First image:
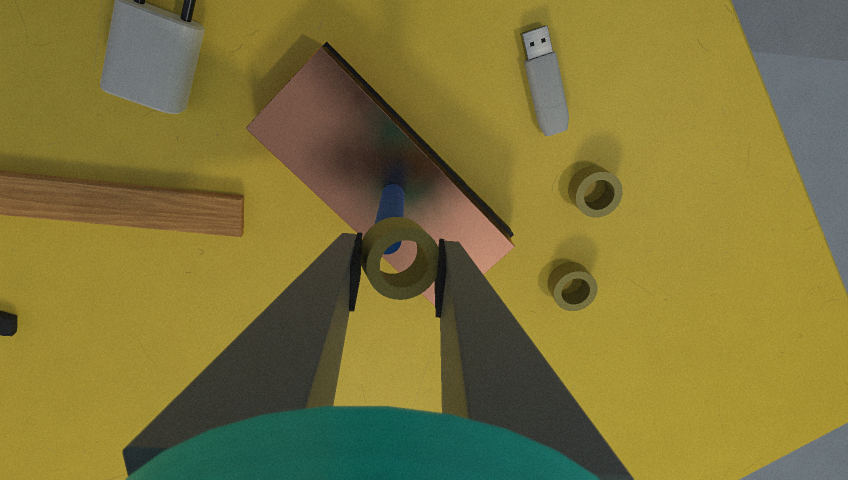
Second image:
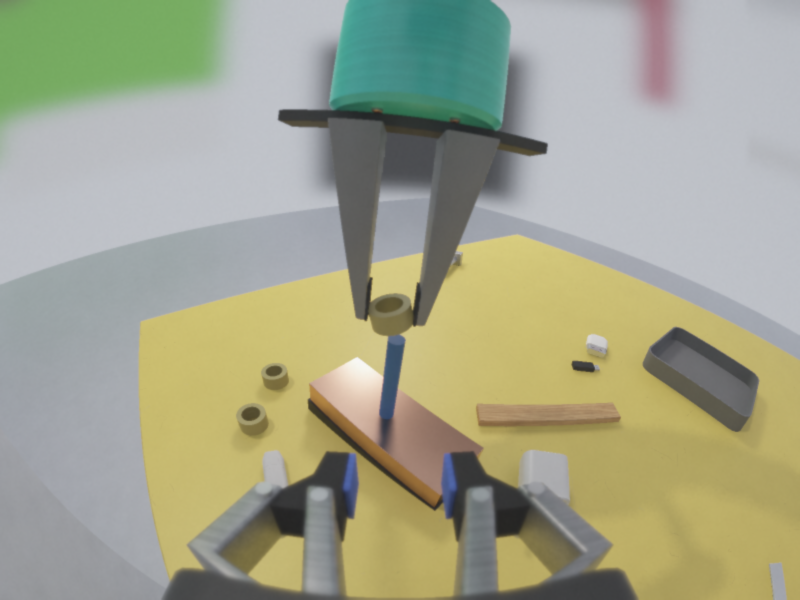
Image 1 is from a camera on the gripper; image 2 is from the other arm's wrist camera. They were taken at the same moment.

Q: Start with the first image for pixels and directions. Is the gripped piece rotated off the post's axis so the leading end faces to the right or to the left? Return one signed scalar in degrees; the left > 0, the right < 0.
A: 16
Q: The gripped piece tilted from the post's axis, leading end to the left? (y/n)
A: yes
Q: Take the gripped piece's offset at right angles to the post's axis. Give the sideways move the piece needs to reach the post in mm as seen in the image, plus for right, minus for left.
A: -3.2 mm
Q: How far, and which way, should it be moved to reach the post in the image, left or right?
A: 3.2 mm left
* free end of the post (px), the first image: (386, 240)
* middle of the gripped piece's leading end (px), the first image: (394, 251)
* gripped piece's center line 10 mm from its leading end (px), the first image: (402, 261)
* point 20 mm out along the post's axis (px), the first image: (383, 260)
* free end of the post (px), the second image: (396, 339)
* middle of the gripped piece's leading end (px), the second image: (393, 323)
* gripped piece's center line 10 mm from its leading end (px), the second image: (389, 308)
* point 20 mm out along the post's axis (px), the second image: (400, 309)
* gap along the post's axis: 10.6 mm
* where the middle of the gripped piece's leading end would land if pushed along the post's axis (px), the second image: (391, 338)
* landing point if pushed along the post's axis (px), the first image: (395, 241)
